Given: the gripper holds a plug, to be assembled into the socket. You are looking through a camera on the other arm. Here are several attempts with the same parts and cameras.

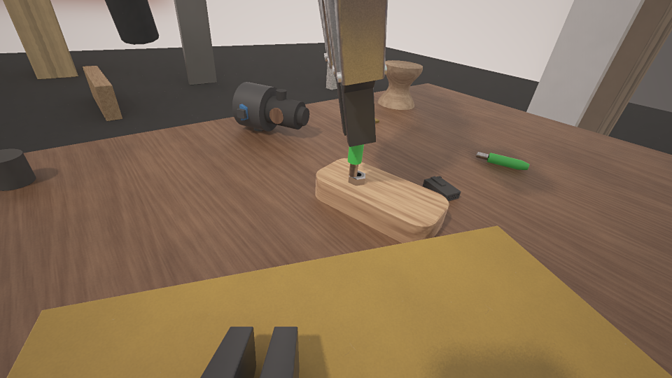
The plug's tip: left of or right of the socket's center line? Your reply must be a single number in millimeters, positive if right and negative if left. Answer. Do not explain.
-3.0

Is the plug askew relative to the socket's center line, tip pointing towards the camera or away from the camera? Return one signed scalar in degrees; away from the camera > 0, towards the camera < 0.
0
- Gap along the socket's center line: 1.5 mm

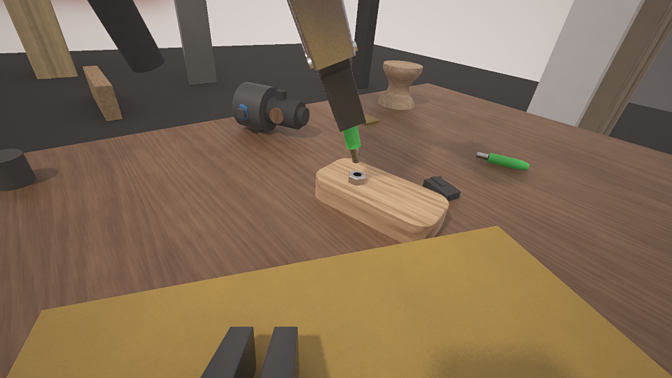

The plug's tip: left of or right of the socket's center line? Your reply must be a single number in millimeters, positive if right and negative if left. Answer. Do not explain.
-1.5

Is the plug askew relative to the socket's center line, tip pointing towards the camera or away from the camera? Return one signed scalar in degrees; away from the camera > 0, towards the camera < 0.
-1
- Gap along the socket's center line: 11.6 mm

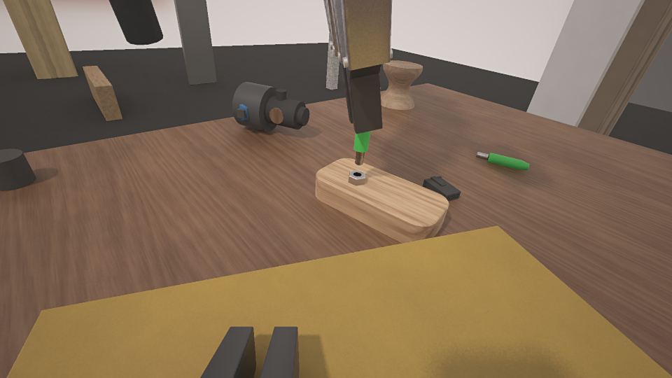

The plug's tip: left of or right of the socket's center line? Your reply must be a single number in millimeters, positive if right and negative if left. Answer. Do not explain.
0.0

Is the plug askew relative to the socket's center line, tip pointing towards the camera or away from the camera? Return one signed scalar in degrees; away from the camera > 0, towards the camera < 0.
0
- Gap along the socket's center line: 7.8 mm

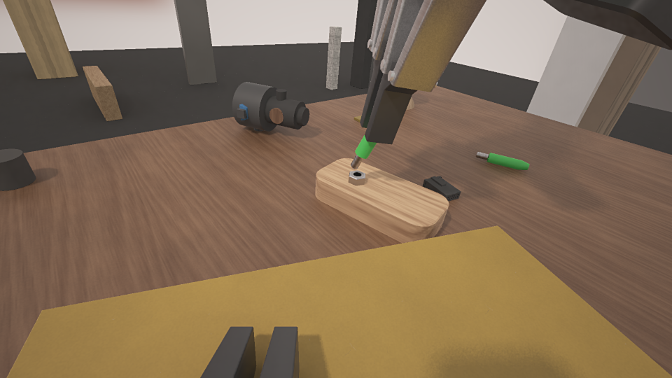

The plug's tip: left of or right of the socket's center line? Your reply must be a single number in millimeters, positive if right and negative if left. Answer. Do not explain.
-3.1

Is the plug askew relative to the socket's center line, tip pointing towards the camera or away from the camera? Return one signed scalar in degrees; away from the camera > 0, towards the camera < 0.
+2
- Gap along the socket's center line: 6.1 mm

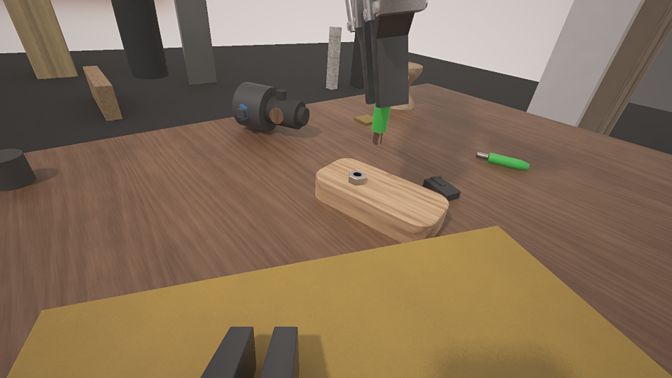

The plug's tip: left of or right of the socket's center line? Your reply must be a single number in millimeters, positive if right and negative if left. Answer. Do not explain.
+9.5

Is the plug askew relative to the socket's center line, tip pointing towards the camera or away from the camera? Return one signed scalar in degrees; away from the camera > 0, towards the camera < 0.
+13
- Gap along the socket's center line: 24.7 mm
